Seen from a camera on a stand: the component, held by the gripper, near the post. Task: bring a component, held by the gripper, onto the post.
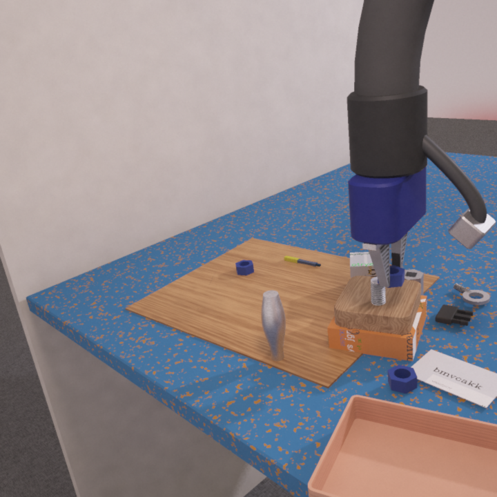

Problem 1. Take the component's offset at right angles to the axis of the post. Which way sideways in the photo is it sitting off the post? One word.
right

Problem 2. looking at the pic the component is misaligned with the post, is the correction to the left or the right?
to the left

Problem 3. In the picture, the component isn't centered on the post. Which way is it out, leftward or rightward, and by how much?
Rightward, 13.7 mm
